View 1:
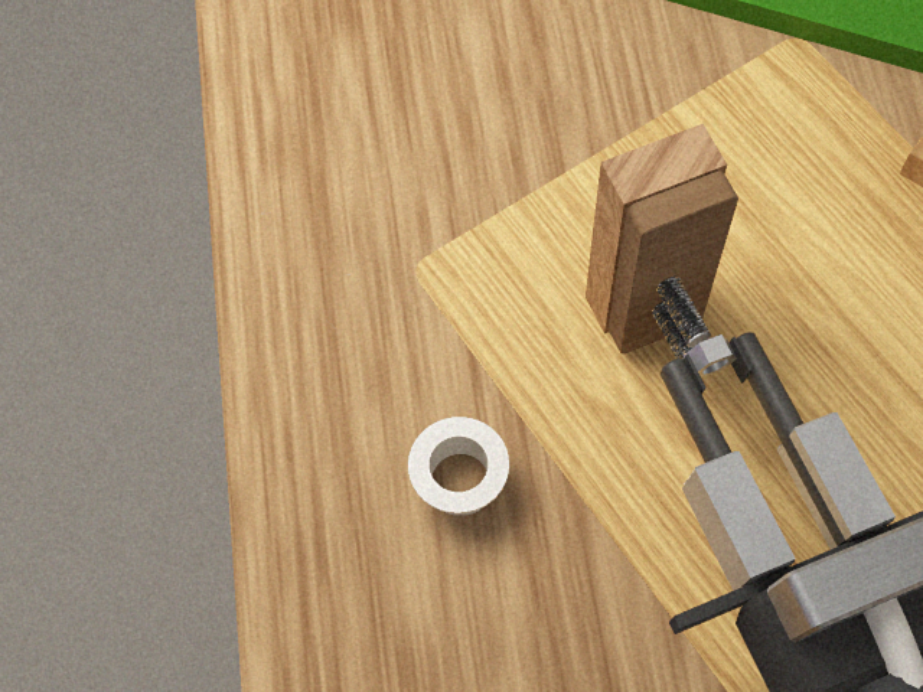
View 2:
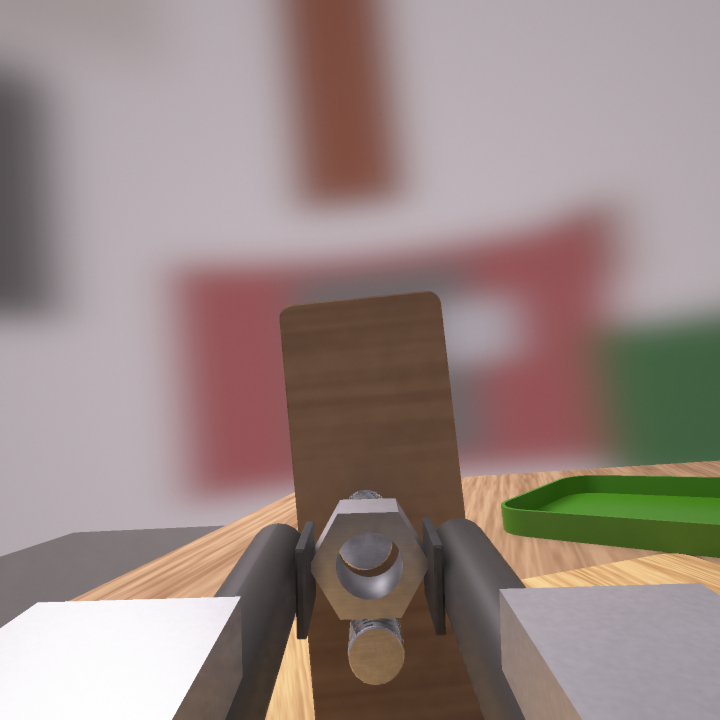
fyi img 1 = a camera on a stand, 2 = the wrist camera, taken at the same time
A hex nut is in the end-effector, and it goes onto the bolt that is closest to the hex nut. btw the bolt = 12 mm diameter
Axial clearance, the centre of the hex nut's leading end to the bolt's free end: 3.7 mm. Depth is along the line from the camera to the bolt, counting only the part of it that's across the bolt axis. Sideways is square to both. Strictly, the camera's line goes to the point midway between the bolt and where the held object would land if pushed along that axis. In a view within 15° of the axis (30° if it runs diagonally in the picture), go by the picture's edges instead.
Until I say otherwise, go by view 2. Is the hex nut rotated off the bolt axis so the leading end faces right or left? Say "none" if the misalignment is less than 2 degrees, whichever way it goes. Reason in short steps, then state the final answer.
Leading end at x=369, y=546
10 mm back along its center line: x=369, y=565
If it were straight, that would be at x=369, y=561
The difference has a component of 0.2 px right
At about 5.5 px/mm, that's 0.2 / 5.5 = 0.0 mm
Its rear end leans asin(0.0 / 10) = 0° that way
Answer: none
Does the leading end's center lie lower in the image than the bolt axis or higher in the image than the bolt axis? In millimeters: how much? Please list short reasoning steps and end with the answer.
Leading end at x=369, y=546, bolt at x=365, y=542
Gap along the axis ≈ 3.7 mm
Pushed straight on, it lands at x=369, y=541
Its miss has a component of 0.3 px toward the top of the picture
Scale that way ≈ 4.92 px/mm
Offset = 0.3 / 4.92 = 0.1 mm
Answer: Higher, 0.1 mm
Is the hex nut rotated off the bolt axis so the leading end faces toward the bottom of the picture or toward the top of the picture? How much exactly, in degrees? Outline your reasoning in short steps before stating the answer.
Leading end at x=369, y=546
10 mm back along its center line: x=369, y=565
If it were straight, that would be at x=369, y=561
The difference has a component of 4.0 px toward the bottom of the picture
At about 5.65 px/mm, that's 4.0 / 5.65 = 0.7 mm
Its rear end leans asin(0.7 / 10) = 4° that way, so its leading end points toward the top of the picture
Answer: Up, 4 degrees
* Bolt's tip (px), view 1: x=699, y=340
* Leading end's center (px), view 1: x=705, y=346
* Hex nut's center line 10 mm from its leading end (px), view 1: x=715, y=366
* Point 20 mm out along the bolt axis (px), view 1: x=720, y=378
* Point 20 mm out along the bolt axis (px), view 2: x=364, y=572
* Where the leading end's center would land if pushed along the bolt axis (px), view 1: x=701, y=339
